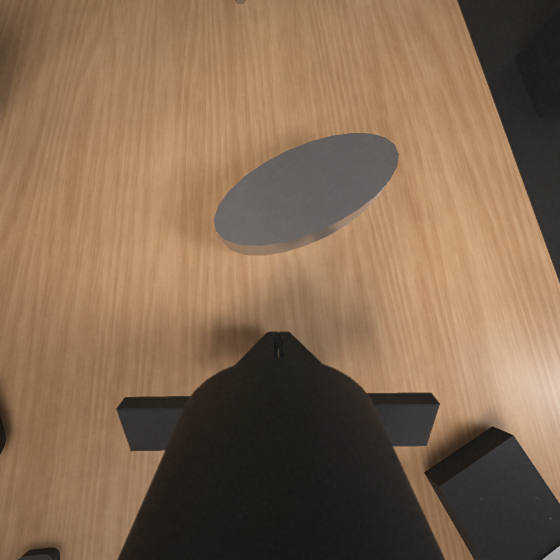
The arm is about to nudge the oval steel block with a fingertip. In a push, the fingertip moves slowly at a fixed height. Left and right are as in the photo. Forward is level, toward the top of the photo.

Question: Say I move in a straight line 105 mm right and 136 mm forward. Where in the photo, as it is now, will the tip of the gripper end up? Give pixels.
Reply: (422, 148)

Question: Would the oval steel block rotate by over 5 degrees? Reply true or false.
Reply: false
